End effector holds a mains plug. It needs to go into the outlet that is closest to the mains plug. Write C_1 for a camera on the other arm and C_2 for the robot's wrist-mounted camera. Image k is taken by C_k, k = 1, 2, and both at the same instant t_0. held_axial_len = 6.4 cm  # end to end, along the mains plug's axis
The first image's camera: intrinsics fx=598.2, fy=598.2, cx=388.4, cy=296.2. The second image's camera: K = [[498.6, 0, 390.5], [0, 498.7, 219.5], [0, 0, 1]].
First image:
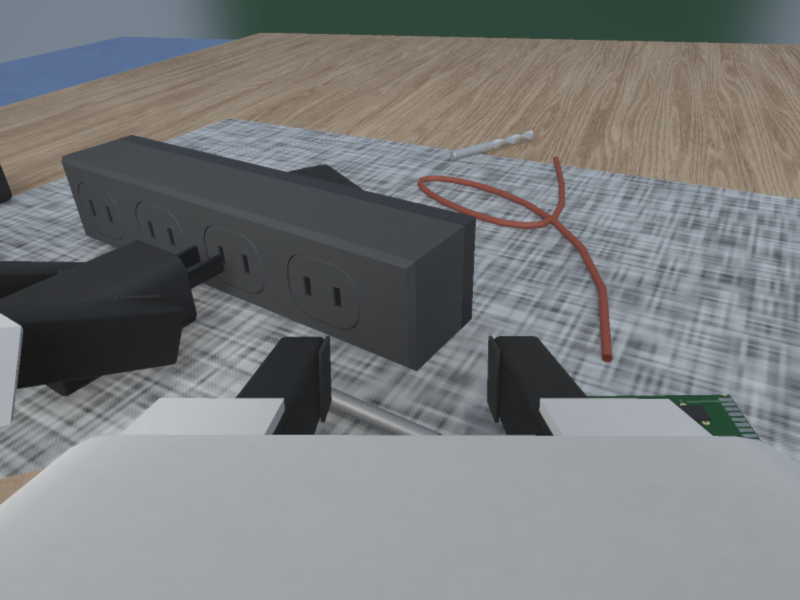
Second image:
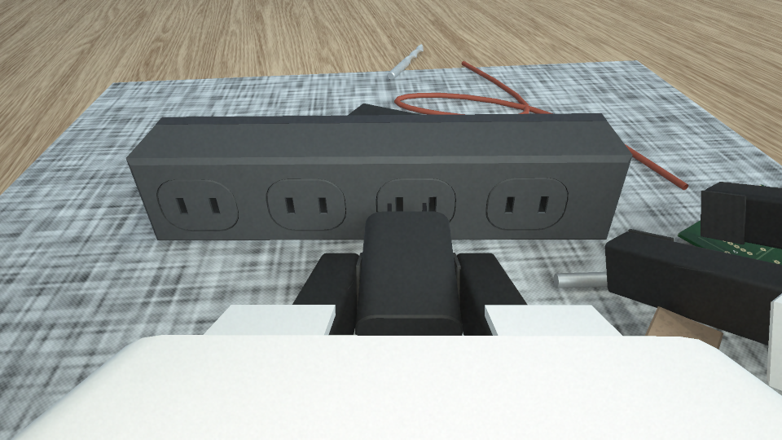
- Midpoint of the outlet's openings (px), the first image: (233, 260)
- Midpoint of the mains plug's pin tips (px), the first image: (210, 257)
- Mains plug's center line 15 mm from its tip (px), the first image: (175, 275)
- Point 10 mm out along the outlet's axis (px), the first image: (211, 271)
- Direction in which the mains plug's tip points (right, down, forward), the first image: [0.58, -0.45, 0.68]
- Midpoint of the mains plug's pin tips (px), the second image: (406, 209)
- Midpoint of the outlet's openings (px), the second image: (415, 205)
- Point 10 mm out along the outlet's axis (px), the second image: (416, 221)
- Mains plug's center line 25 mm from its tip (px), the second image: (407, 253)
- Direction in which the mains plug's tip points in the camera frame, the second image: [0.02, -0.60, 0.80]
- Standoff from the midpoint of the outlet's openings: 7.0 mm
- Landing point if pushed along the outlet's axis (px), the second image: (406, 198)
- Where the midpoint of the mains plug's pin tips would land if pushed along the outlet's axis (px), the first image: (225, 249)

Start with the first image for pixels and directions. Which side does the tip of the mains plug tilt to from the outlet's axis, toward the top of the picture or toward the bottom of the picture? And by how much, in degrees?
0°

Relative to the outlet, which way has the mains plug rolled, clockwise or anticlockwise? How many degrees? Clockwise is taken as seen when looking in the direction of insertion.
0°

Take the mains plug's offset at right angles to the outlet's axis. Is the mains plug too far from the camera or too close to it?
Too far from the camera, by 1.3 mm.

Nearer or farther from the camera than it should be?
farther
